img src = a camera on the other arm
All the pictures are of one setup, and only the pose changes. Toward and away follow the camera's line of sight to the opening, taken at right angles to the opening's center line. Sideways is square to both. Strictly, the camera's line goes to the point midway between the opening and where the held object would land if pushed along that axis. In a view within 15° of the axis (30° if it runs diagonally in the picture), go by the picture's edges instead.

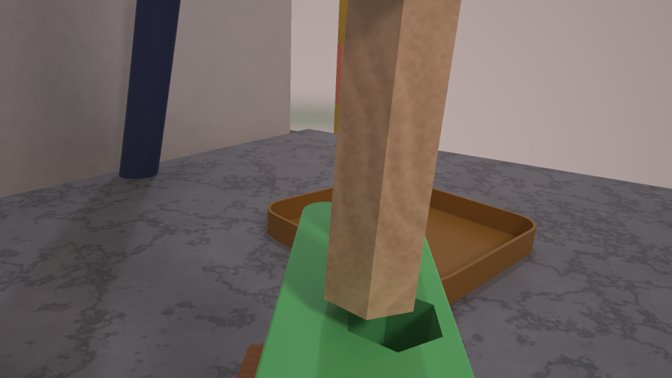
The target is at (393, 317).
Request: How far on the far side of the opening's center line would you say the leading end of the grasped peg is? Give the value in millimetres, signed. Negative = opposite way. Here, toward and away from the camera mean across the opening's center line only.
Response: 1
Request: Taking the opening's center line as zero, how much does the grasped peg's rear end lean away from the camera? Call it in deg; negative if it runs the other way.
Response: 2
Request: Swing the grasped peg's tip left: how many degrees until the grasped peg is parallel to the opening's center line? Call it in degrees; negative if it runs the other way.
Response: -2
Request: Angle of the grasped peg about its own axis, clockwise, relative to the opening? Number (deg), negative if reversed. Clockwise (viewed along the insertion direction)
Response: 6
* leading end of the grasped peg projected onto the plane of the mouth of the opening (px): (368, 310)
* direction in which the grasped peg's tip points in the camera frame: [-0.08, 0.95, 0.31]

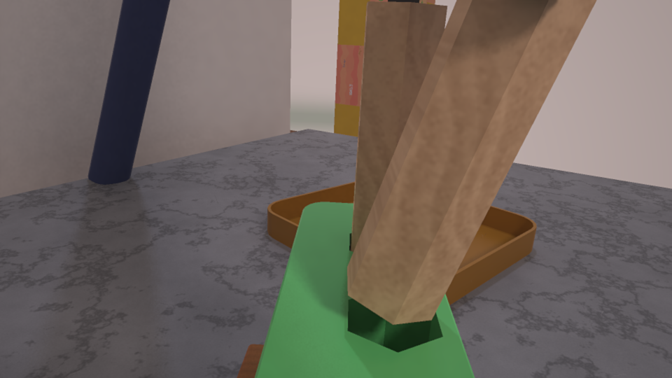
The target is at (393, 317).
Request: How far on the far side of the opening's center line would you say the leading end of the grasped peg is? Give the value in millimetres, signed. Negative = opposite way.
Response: 1
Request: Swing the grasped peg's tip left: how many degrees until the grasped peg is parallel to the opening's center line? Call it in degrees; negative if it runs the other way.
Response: -16
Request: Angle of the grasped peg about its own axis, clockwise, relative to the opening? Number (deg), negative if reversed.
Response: -2
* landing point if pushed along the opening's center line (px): (385, 312)
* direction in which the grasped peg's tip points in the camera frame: [-0.33, 0.88, 0.35]

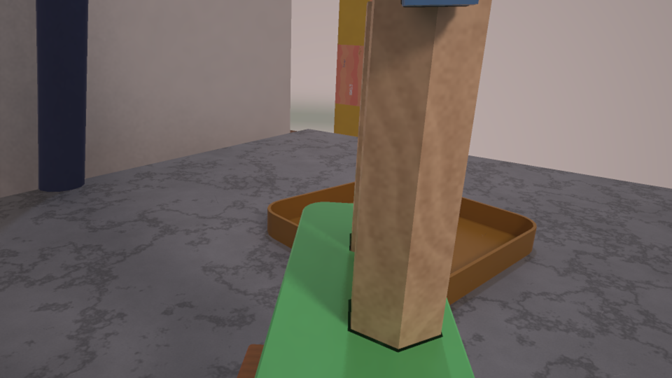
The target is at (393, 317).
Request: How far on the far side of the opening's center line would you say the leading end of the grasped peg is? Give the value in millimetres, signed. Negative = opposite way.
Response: 0
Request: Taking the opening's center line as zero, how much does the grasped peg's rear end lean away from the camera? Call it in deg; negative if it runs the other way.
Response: 0
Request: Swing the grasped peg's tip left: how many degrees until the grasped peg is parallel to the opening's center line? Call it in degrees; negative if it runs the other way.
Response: 0
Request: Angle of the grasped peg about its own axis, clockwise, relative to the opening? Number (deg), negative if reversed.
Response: 0
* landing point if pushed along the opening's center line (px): (393, 316)
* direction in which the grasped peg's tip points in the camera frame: [-0.05, 0.94, 0.33]

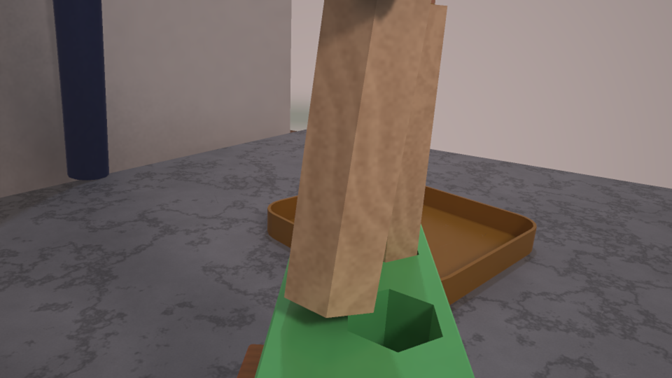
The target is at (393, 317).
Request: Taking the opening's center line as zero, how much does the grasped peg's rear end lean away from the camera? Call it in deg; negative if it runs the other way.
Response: 7
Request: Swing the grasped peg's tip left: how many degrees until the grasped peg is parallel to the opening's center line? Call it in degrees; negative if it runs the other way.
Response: -5
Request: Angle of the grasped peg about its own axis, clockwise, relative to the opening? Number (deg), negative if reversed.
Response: 3
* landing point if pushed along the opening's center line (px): (330, 311)
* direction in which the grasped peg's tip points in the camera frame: [-0.15, 0.96, 0.22]

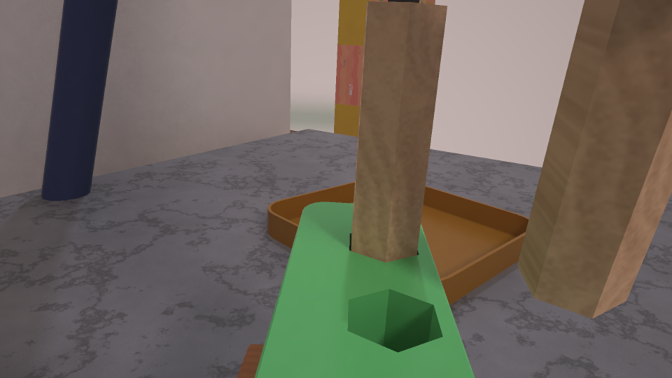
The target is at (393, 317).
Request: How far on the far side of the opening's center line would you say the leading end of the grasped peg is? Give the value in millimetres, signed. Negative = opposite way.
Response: 14
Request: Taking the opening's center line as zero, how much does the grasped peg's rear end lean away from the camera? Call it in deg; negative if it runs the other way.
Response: -9
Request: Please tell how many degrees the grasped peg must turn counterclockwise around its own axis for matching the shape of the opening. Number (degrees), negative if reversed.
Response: 0
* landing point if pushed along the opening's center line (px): (558, 321)
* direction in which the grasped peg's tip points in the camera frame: [-0.01, 0.88, 0.47]

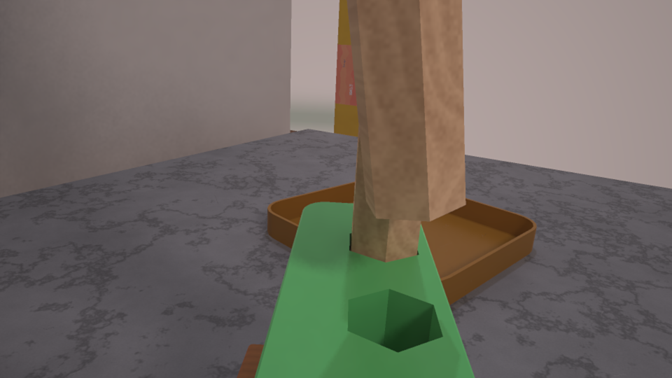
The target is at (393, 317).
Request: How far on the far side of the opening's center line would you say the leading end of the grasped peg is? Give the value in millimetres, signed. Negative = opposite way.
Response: 6
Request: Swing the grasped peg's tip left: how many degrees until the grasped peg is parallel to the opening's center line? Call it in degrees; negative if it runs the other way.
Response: 9
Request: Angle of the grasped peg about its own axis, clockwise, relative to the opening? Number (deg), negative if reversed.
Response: -9
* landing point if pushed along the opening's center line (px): (402, 302)
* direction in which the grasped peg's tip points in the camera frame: [0.11, 0.94, 0.32]

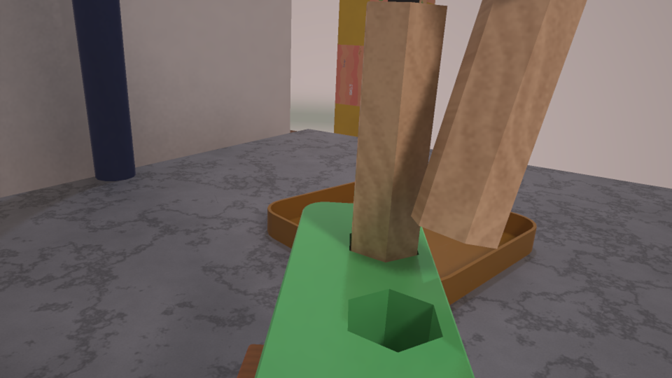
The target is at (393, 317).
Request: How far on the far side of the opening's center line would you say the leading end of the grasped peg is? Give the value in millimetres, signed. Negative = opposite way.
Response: 15
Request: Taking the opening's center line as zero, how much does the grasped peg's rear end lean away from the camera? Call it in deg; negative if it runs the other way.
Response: 14
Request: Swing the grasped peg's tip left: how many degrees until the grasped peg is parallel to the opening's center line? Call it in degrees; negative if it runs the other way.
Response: -11
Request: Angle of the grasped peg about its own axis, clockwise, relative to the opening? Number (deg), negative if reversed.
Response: 0
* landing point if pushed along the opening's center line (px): (443, 286)
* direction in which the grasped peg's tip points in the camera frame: [-0.29, 0.95, 0.14]

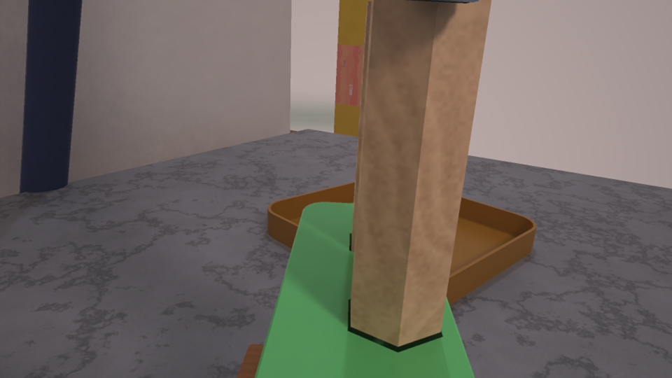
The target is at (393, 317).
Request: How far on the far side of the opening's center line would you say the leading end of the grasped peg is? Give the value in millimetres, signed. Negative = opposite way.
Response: 0
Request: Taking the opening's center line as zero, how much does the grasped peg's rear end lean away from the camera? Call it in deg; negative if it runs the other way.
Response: 0
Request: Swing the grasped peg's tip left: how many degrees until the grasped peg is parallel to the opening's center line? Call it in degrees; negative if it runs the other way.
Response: 0
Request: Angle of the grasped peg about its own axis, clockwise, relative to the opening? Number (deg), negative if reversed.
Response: 0
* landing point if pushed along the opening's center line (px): (393, 317)
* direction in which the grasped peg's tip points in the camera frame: [-0.05, 0.94, 0.34]
